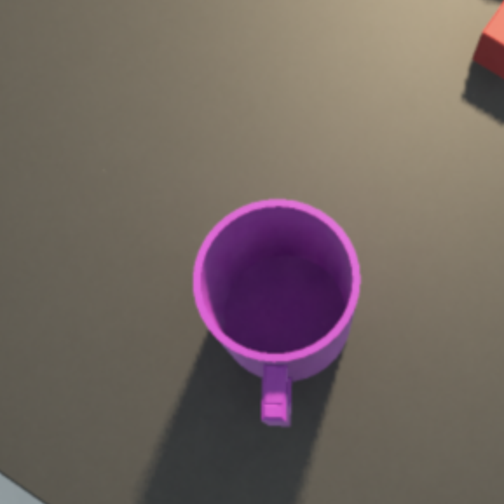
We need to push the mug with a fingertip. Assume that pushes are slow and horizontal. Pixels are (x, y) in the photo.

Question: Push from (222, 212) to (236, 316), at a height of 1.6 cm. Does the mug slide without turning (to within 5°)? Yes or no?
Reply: No
